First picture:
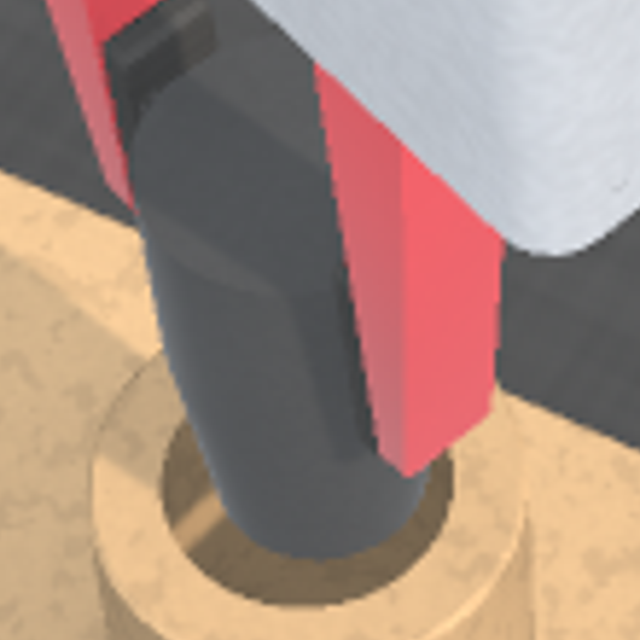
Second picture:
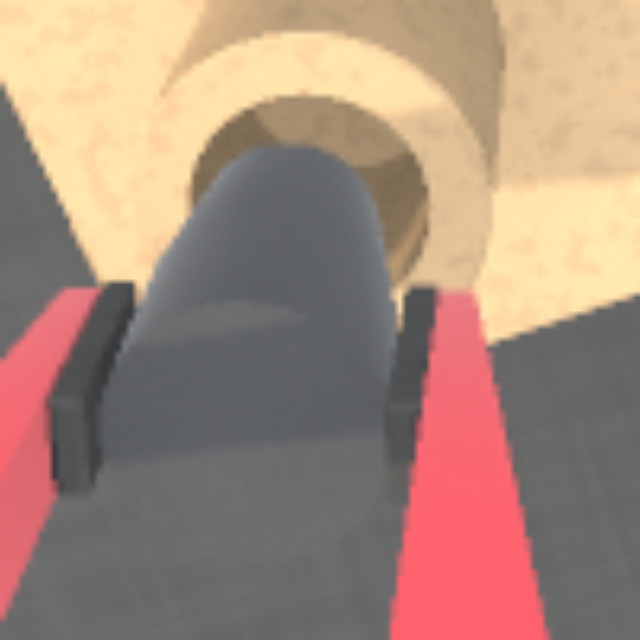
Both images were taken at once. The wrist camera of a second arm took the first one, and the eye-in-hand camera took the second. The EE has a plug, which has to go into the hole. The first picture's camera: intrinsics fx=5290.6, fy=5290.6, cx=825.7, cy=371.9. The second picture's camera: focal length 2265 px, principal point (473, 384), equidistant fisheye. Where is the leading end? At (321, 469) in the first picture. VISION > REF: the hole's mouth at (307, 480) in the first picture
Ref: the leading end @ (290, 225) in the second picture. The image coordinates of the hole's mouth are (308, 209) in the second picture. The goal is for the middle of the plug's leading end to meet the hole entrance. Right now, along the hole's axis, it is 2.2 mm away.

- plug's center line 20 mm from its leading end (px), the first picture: (302, 273)
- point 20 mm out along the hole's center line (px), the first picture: (288, 295)
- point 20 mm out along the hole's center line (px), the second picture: (275, 330)
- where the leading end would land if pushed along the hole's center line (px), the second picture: (293, 213)
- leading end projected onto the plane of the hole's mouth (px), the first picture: (323, 489)

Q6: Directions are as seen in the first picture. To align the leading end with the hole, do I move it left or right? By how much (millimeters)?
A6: 0.9 mm left

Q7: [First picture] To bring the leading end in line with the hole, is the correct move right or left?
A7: left

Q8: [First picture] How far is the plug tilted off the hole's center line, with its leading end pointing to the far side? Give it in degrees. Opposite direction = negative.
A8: -2

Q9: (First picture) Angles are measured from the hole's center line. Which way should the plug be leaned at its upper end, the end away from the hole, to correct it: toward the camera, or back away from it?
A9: Toward the camera

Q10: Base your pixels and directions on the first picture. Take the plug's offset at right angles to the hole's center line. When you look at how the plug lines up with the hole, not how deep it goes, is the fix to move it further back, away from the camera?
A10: Yes

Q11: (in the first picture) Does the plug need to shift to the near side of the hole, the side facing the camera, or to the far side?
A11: far
